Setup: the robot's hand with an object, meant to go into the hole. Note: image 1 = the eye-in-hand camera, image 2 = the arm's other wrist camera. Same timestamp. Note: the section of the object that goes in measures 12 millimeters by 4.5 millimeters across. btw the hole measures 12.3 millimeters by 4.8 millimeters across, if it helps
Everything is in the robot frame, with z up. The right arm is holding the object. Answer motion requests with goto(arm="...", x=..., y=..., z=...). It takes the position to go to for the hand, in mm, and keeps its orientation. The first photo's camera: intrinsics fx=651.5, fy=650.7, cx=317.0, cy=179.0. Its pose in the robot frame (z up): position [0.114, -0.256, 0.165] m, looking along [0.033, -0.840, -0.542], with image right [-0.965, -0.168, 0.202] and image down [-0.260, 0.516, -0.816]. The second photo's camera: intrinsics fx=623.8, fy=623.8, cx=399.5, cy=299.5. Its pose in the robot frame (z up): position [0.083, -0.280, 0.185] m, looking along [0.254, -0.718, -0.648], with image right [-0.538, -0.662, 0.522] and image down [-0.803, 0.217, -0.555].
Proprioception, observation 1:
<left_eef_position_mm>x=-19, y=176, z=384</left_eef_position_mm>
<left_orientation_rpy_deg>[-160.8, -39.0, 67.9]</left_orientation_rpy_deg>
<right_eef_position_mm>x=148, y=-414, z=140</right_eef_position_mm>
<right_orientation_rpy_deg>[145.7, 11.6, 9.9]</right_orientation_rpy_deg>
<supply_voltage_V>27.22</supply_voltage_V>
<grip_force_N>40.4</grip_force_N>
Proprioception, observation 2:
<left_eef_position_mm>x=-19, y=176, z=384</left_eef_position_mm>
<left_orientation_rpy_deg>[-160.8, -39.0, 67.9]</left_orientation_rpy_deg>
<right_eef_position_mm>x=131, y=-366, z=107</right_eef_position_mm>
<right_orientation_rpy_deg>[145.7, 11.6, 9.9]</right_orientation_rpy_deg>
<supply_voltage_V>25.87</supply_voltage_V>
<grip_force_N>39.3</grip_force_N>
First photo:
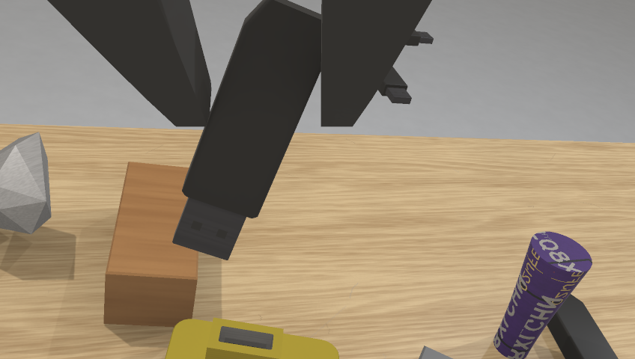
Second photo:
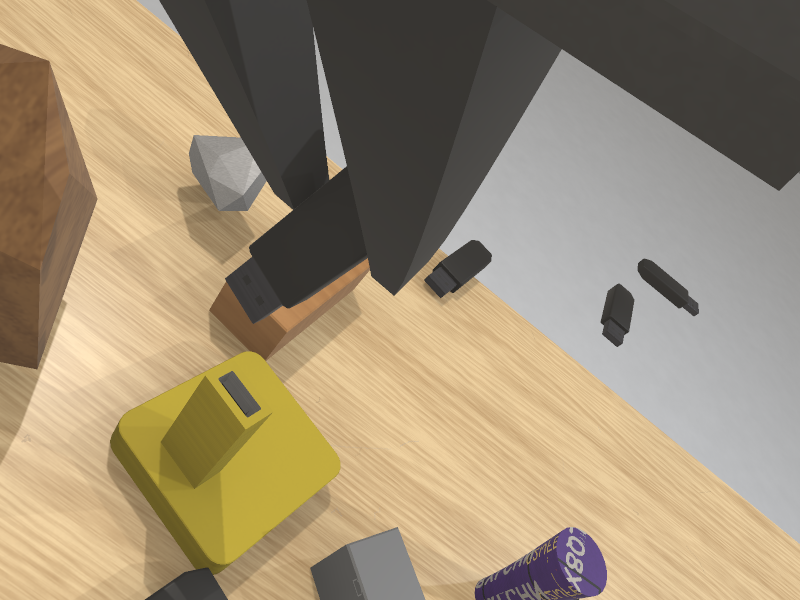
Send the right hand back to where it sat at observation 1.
goto(arm="right", x=148, y=-414, z=140)
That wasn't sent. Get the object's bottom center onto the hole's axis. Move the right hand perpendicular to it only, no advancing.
goto(arm="right", x=118, y=-368, z=107)
